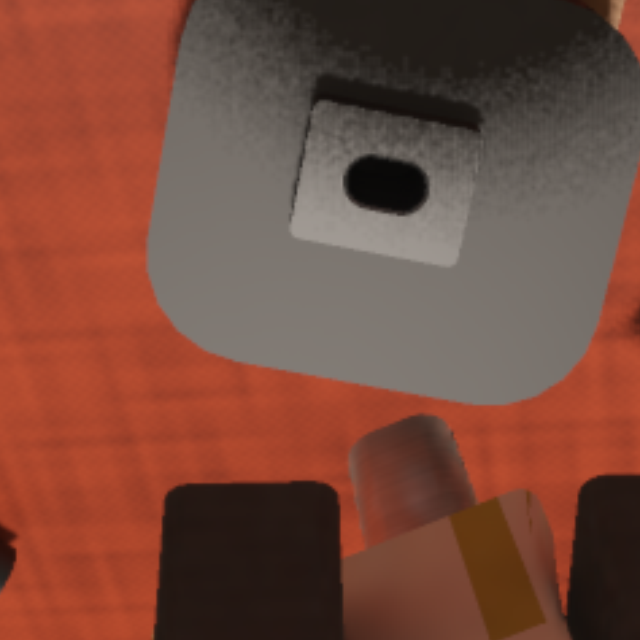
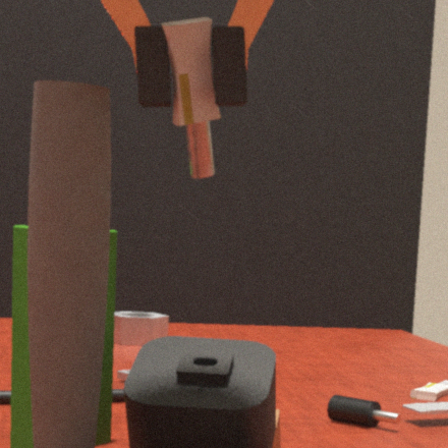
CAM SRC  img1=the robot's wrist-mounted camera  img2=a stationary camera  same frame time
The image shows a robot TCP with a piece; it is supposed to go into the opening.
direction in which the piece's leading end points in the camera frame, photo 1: [-0.11, -0.35, 0.93]
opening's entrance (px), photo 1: (386, 185)
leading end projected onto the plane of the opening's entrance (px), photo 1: (370, 222)
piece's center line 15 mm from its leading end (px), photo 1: (425, 537)
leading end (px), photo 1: (400, 450)

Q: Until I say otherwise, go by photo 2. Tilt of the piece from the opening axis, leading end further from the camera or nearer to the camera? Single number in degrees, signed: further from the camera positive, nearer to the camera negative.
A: -1

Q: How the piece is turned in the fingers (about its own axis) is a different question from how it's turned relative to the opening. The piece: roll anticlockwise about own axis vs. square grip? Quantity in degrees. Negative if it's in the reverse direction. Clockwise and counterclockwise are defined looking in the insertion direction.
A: 21

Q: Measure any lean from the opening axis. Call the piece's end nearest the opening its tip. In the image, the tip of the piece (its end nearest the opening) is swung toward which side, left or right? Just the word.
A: right
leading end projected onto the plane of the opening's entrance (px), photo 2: (209, 355)
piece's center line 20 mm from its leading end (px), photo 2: (196, 115)
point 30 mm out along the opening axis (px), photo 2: (202, 288)
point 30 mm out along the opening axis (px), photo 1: (399, 254)
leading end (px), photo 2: (202, 175)
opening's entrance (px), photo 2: (205, 361)
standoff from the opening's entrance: 0.0702 m

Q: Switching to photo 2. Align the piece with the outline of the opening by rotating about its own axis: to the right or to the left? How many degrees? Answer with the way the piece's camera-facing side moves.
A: 33 degrees left

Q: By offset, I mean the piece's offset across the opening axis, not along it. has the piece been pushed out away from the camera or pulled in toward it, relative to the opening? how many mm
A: pushed out away from the camera, 4.1 mm

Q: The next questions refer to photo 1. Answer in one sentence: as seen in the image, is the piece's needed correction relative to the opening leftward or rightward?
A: Its needed correction is rightward.

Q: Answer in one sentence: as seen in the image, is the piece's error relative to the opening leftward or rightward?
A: Its error is leftward.

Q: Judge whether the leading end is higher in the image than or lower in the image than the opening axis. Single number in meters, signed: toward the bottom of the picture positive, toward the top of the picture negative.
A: 0.0041

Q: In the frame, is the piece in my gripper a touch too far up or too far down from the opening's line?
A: down
